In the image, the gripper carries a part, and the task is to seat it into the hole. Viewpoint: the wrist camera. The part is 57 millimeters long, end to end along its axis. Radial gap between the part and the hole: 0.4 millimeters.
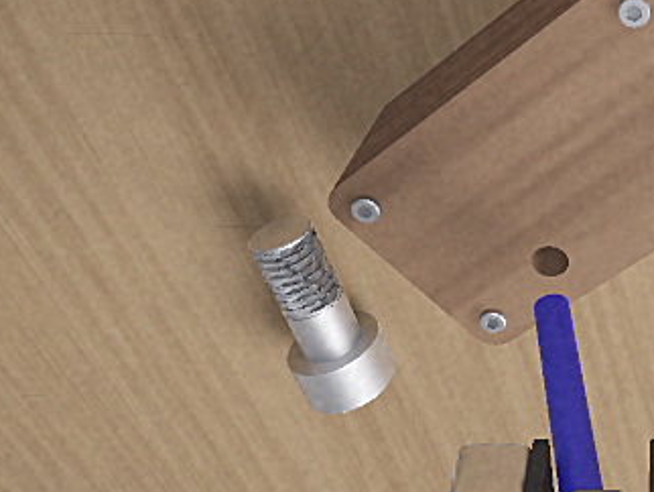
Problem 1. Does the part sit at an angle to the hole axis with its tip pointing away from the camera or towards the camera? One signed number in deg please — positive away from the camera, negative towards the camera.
-7
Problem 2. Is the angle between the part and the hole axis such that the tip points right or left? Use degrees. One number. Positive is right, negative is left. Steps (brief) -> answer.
Tip at (551, 305)
20 mm back along its center line: (569, 420)
If it were straight, that would be at (534, 408)
The difference has a component of 37.2 px right
At about 7.61 px/mm, that's 37.2 / 7.61 = 4.9 mm
Its tail end leans asin(4.9 / 20) = 14° that way, so its tip points left
Answer: -14
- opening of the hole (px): (549, 261)
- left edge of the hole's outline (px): (531, 258)
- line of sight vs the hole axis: 38 deg
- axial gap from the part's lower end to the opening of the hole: 10.6 mm
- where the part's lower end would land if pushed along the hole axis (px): (558, 262)
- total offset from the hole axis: 1.4 mm
